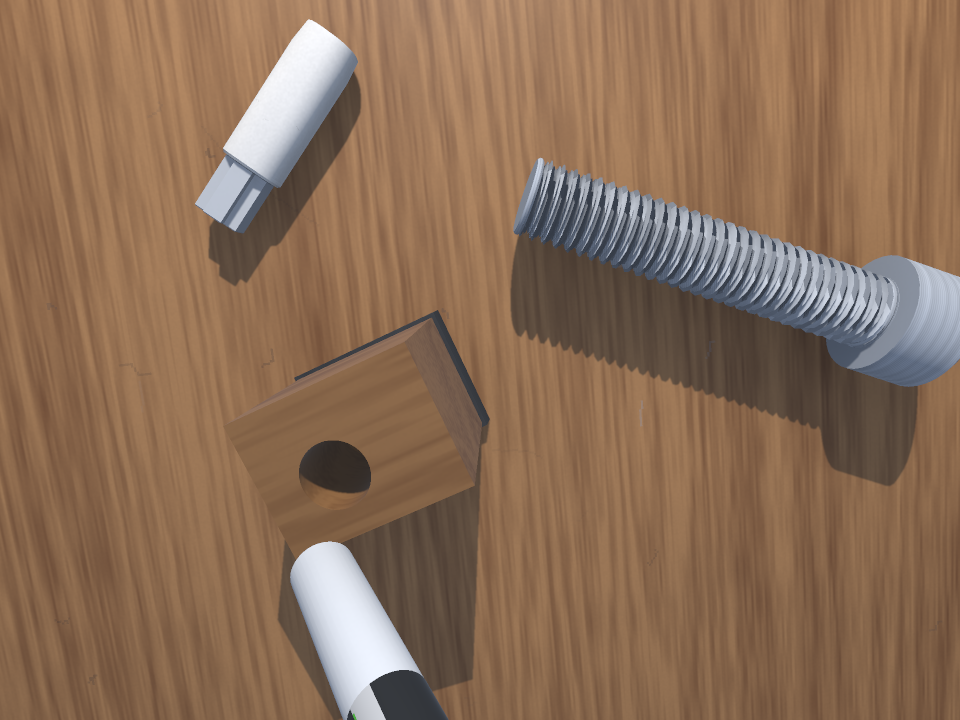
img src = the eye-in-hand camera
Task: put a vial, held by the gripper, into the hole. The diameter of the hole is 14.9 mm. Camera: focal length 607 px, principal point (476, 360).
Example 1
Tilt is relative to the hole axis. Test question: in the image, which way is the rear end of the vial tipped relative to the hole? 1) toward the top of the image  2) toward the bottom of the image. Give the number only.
2
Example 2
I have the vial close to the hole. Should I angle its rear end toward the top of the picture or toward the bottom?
Top
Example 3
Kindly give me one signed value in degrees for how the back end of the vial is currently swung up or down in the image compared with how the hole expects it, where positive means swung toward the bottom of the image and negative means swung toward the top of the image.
+5.6°
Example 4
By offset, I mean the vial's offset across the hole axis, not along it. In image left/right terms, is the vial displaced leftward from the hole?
Yes
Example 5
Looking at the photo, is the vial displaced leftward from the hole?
Yes
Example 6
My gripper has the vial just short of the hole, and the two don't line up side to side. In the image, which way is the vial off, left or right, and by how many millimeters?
Left, 1.5 mm
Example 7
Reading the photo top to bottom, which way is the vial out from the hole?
Toward the bottom
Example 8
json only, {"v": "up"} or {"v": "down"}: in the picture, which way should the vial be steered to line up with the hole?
{"v": "up"}
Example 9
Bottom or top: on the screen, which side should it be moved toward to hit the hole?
top
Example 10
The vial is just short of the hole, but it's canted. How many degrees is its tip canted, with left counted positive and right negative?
+30.7°
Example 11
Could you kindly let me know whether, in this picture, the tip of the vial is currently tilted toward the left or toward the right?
The tip is tilted toward the left.
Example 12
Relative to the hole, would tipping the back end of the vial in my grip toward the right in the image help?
No
